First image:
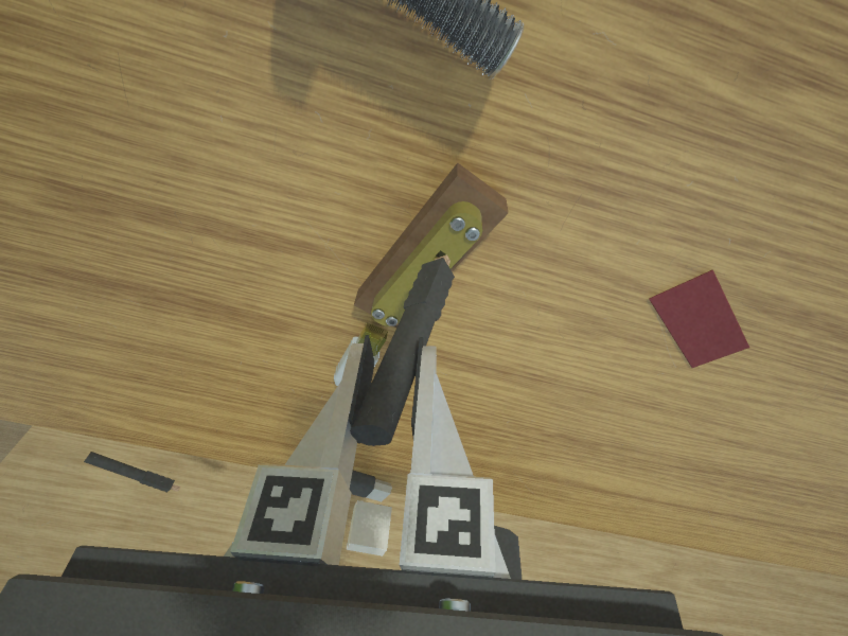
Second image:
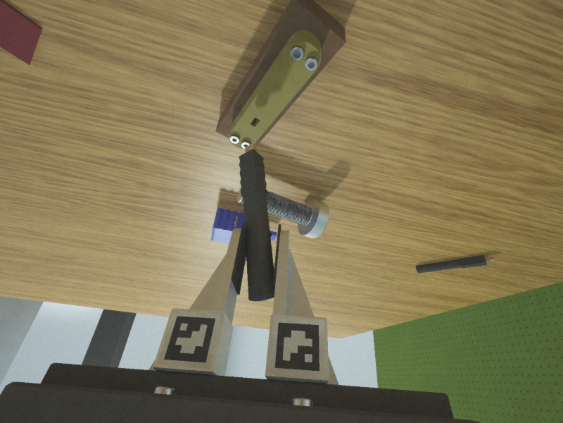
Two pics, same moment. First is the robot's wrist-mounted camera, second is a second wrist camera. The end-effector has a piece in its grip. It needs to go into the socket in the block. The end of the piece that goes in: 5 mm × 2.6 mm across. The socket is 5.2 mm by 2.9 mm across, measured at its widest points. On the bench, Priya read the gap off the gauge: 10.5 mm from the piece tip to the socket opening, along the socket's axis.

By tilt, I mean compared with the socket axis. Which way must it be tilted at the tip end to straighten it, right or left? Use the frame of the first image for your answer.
left
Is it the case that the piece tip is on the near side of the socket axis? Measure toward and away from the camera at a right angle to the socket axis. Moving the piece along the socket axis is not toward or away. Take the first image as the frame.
Yes
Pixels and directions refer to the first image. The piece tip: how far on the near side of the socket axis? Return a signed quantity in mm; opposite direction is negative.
6.1
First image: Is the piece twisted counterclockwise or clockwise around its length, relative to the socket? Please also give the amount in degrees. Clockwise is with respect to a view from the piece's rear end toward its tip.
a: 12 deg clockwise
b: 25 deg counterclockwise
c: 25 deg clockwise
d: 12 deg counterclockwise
c
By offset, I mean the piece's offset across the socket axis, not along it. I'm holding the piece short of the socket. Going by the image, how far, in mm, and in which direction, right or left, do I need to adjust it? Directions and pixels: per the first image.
1.4 mm, left
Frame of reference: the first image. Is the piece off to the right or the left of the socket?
It's off to the right.
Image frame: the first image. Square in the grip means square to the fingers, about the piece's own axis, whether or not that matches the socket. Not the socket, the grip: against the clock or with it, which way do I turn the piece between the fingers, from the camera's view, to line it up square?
with
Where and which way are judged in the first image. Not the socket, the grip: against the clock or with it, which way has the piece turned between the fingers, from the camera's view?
against
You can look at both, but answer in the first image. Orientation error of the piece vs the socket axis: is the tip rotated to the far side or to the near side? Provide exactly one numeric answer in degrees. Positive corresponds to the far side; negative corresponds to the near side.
1
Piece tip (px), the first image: [442, 259]
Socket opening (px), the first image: [439, 256]
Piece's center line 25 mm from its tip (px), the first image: [424, 303]
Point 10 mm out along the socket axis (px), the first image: [438, 272]
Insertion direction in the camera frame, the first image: [0.07, -0.68, 0.73]
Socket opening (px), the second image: [255, 122]
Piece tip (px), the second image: [250, 146]
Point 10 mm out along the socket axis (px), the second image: [252, 136]
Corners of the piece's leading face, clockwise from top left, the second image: [244, 147], [252, 142], [256, 145], [248, 150]
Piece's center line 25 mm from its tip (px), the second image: [253, 188]
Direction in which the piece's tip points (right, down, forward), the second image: [-0.12, -0.85, 0.51]
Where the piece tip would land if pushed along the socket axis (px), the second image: [253, 131]
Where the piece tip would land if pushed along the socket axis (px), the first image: [443, 243]
